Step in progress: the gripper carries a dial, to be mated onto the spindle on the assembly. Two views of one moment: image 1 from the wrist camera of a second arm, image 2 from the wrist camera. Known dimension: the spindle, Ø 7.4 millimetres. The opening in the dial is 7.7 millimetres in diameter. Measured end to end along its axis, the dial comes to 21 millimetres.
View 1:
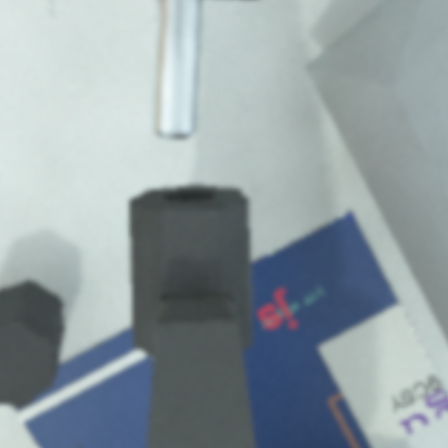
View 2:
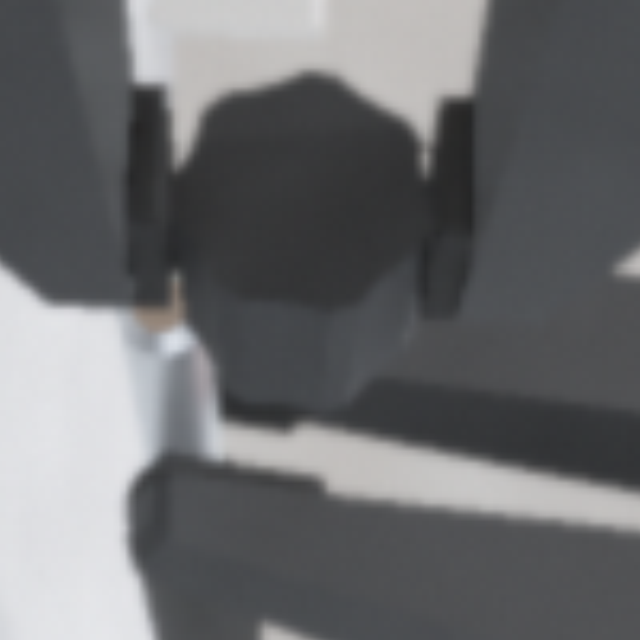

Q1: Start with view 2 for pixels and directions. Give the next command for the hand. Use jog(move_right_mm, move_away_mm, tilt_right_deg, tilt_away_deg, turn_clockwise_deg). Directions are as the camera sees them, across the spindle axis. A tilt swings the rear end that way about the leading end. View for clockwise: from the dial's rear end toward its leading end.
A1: jog(-10.7, 3.9, 0, 4, 0)
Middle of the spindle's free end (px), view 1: (173, 137)
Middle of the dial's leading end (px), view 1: (189, 196)
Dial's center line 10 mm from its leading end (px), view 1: (191, 263)
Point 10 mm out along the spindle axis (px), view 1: (170, 199)
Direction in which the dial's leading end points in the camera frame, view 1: [-0.03, -1.00, -0.04]
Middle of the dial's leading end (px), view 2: (299, 304)
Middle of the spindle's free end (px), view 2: (161, 306)
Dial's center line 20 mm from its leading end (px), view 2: (303, 198)
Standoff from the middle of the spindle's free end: 6.8 mm
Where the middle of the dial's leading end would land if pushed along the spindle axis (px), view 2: (299, 341)
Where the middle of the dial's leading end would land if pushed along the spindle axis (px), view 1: (191, 150)
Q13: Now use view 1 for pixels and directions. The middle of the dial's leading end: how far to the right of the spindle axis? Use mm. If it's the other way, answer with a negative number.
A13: 2.8
